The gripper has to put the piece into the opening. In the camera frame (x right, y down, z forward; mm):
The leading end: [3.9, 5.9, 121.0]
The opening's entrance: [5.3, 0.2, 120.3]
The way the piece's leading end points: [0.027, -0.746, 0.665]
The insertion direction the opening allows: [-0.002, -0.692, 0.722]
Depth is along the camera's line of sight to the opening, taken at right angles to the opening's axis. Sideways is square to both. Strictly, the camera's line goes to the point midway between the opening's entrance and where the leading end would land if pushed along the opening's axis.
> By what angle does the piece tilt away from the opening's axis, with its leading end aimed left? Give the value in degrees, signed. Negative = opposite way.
-1.9

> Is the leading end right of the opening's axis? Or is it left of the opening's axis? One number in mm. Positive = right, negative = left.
-2

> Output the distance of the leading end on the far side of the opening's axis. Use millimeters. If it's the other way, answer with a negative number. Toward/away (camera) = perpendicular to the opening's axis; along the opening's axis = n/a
5

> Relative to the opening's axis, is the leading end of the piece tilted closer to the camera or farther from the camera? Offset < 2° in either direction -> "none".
closer
